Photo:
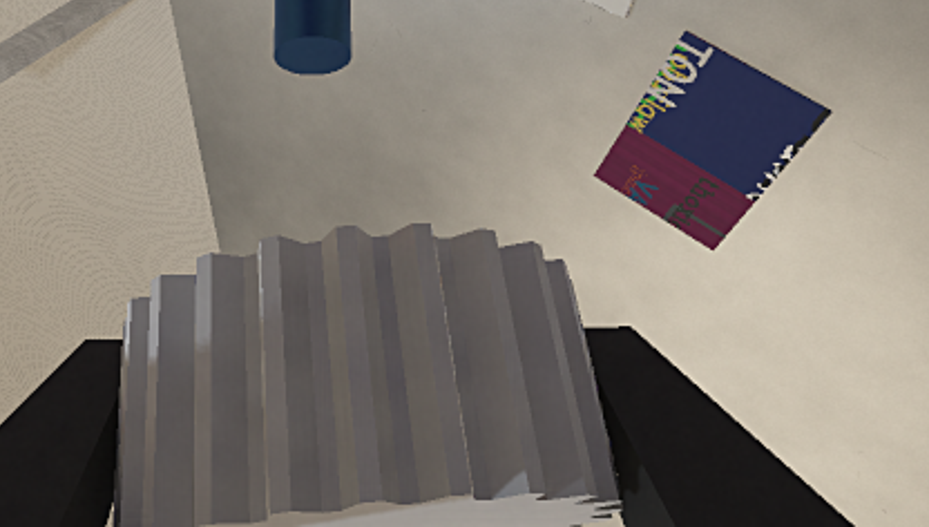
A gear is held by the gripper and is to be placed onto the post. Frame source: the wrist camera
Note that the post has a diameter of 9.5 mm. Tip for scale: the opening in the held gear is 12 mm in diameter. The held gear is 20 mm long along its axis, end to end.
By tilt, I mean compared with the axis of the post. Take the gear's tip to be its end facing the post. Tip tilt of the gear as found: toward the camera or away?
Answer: As found, the tip is tilted 4° away from the camera.
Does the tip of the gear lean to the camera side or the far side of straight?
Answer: It leans to the far side, by 4°.
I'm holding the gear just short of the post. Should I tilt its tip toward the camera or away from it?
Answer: Toward the camera.
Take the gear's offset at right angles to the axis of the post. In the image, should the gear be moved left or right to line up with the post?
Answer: Left
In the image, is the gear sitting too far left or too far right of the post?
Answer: Right
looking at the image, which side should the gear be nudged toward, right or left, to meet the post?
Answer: left
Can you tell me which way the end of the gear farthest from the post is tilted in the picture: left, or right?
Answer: Right
